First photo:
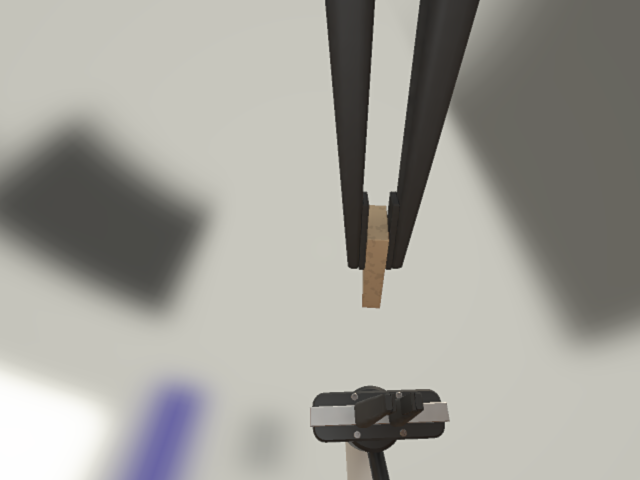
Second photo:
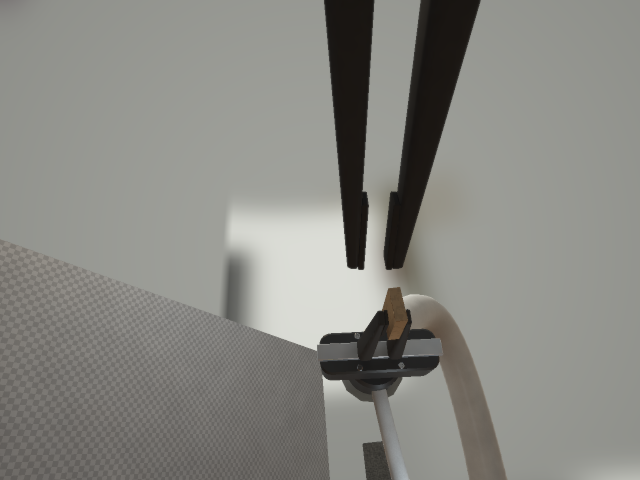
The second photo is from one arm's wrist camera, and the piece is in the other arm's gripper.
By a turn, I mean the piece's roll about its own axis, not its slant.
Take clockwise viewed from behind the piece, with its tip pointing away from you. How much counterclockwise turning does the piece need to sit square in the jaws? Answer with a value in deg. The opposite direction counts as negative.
4
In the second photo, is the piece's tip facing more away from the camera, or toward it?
Toward
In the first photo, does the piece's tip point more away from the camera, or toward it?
Away
